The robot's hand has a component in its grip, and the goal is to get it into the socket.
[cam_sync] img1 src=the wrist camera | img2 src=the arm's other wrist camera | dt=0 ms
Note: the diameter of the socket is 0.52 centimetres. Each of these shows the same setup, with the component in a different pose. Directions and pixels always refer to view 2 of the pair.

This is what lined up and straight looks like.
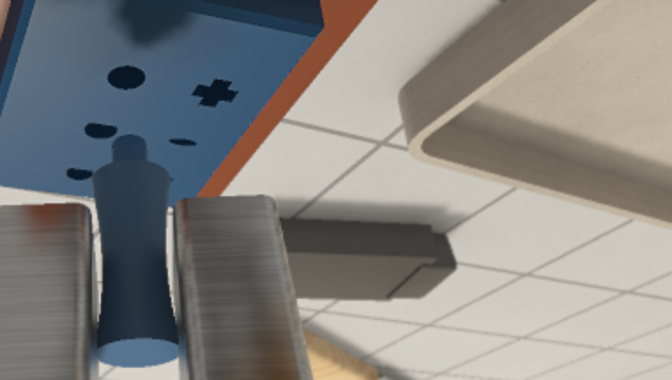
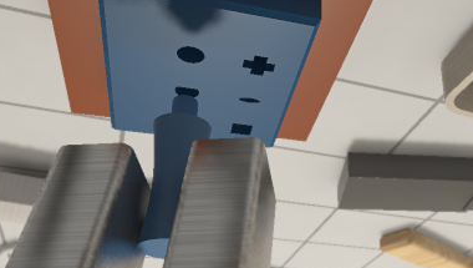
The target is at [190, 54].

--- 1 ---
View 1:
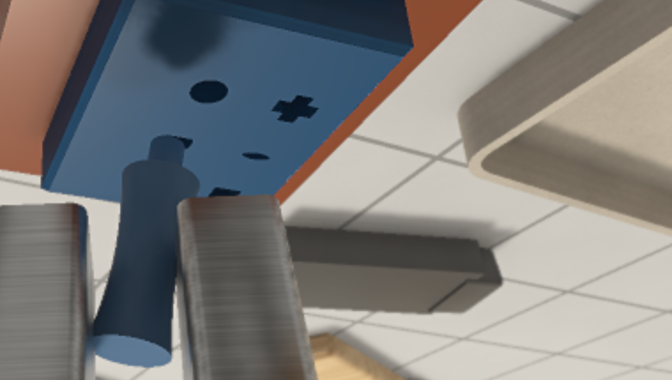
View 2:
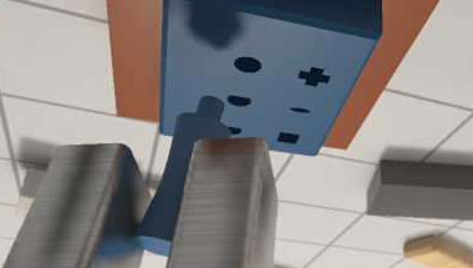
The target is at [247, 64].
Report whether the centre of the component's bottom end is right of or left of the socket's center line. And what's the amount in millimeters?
left, 5.6 mm
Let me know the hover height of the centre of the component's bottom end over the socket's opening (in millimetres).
8.6 mm

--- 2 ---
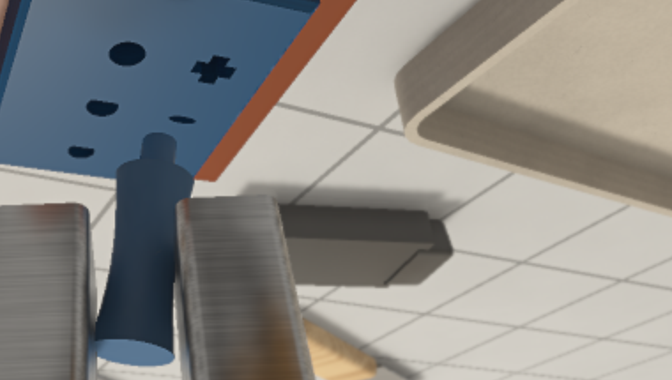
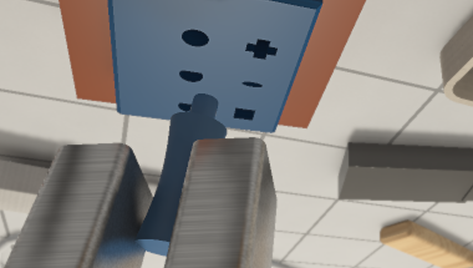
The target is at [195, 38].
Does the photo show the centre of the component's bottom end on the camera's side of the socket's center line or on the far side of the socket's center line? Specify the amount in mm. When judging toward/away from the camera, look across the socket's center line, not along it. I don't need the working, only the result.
camera's side, 2.5 mm
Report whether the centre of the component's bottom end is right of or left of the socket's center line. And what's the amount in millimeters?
right, 3.1 mm
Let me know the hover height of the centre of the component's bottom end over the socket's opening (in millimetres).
15.6 mm
